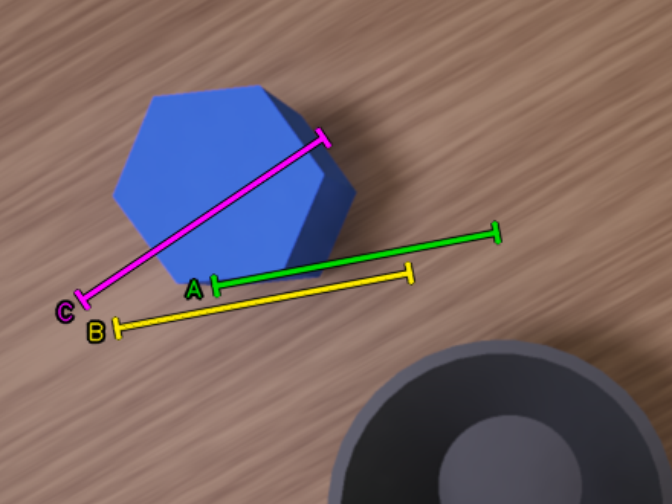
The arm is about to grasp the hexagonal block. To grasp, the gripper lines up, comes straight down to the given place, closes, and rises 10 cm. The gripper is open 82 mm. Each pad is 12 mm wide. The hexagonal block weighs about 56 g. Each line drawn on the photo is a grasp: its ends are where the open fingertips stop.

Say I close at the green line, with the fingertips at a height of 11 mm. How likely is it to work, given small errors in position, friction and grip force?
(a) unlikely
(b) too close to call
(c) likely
a
